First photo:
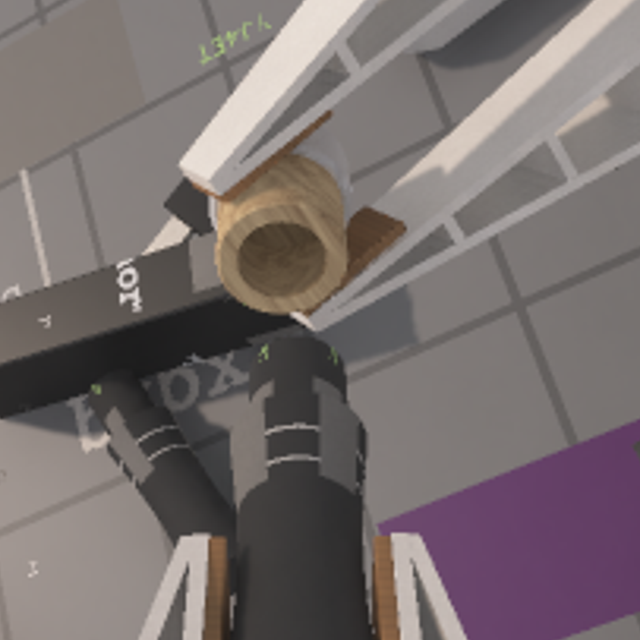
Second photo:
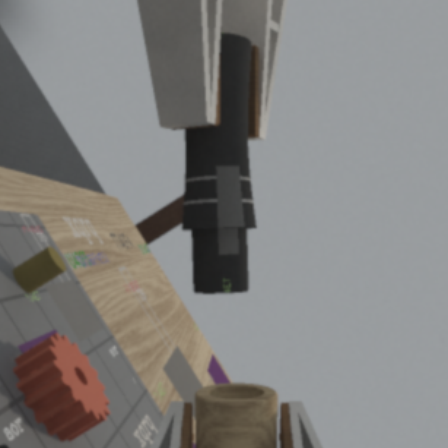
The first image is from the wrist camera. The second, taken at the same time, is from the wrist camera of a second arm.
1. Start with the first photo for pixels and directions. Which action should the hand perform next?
Tilt the gripped item's tail end 2.4° towards the camera, pivoting on its tip. Shift the gripped item 0.0017 m left and 0.0032 m towards the camera. Then slide it straight in.
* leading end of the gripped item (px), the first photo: x=297, y=371
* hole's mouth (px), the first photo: x=281, y=260
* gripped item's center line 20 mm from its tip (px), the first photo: x=299, y=472
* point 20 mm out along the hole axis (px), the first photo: x=284, y=337
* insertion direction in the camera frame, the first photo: [0.03, -0.56, 0.83]
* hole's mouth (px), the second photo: x=236, y=392
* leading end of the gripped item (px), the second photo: x=221, y=292
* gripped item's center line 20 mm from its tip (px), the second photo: x=218, y=206
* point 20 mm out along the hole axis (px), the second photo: x=236, y=308
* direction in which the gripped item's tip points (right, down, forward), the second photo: [0.03, 1.00, 0.05]
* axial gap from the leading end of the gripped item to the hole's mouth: 0.0237 m
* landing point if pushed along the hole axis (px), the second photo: x=221, y=391
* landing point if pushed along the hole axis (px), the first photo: x=293, y=278
